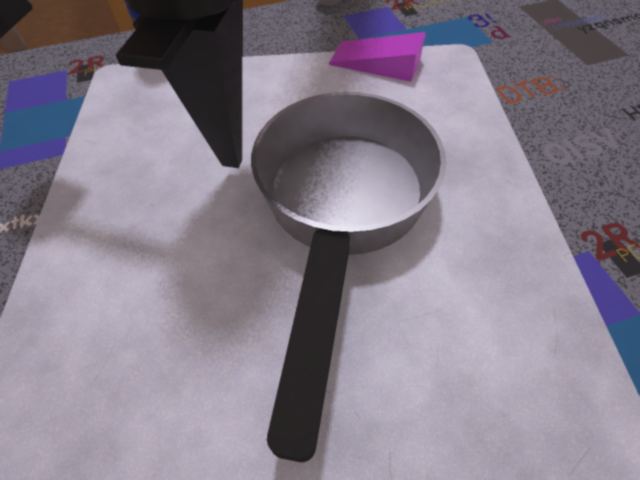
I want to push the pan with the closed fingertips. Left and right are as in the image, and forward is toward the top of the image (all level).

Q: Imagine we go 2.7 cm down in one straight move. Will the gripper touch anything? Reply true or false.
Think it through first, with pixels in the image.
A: Path of the gripper's tip: (232, 164) to (239, 188)
Height above the table: 1.1 cm to -1.6 cm
After 1.1 cm, a finger hits the table at (243, 172).
Answer: true
